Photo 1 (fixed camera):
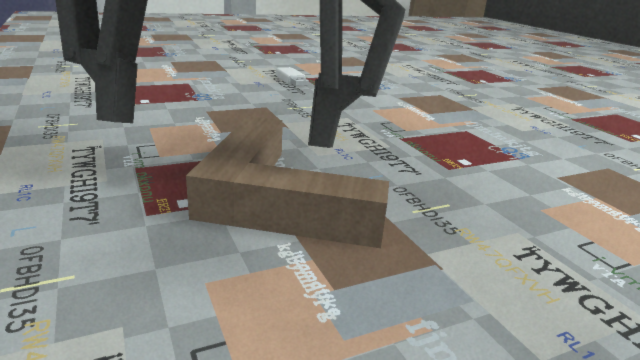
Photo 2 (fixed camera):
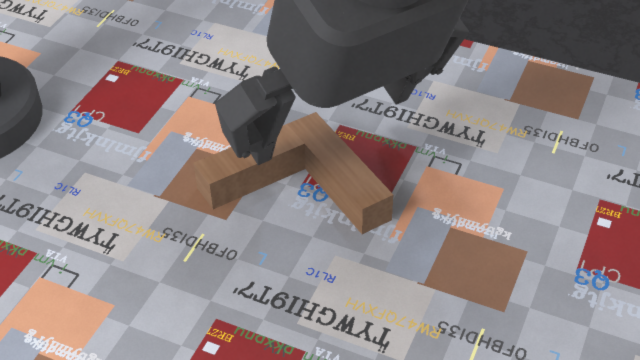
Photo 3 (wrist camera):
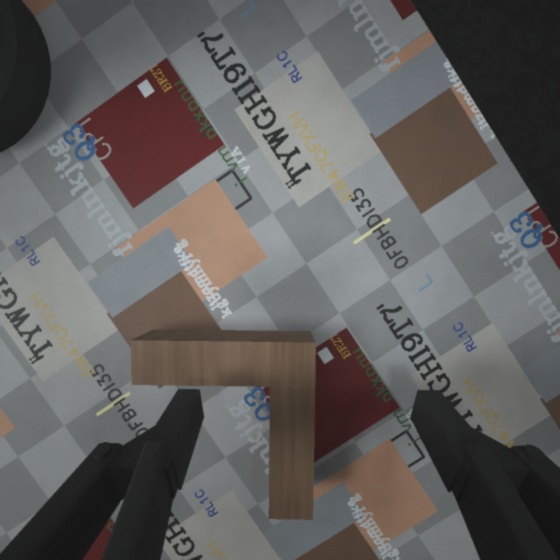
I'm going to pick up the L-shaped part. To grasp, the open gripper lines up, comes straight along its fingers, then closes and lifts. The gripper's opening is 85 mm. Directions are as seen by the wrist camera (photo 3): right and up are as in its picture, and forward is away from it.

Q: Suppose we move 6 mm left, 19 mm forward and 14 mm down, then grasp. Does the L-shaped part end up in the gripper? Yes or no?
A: Yes

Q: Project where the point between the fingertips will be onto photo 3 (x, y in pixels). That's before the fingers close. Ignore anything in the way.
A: (291, 414)

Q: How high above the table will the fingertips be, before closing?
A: 13 mm

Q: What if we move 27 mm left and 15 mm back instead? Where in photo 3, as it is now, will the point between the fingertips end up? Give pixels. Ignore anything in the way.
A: (232, 424)

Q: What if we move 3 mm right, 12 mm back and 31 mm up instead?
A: (320, 331)

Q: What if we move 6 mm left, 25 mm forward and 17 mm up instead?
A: (290, 346)

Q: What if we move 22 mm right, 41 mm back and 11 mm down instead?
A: (414, 525)

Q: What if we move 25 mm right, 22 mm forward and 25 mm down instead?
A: (353, 433)

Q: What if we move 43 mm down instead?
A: (307, 510)
